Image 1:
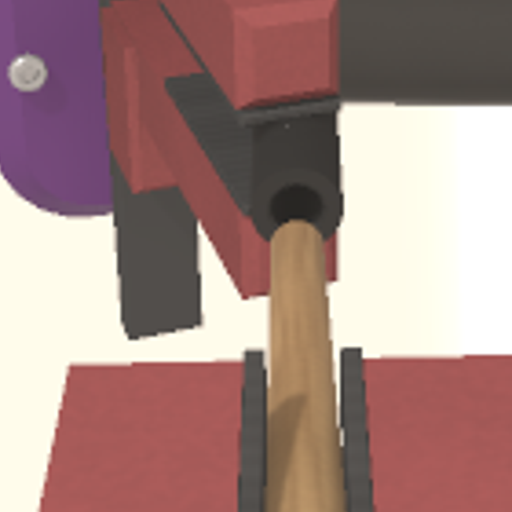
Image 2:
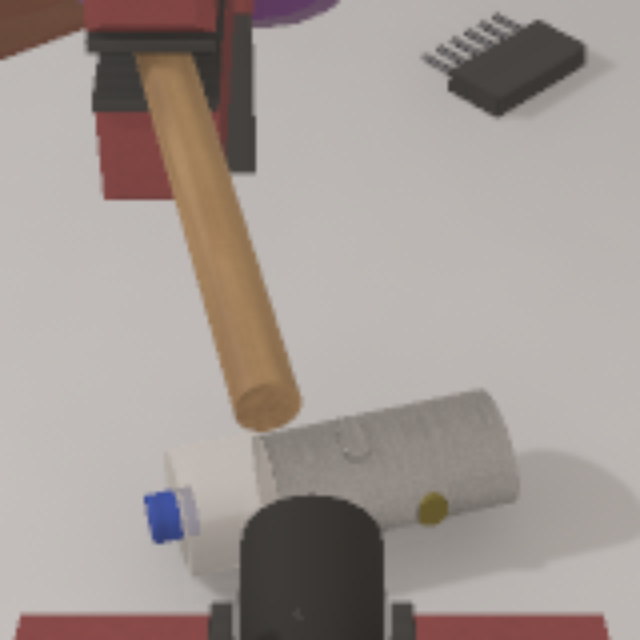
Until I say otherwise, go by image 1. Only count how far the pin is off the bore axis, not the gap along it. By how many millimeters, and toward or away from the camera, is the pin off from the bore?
2.8 mm toward the camera.
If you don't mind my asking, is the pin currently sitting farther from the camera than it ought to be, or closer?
closer
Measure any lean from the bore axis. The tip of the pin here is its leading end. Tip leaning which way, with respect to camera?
Away from the camera.
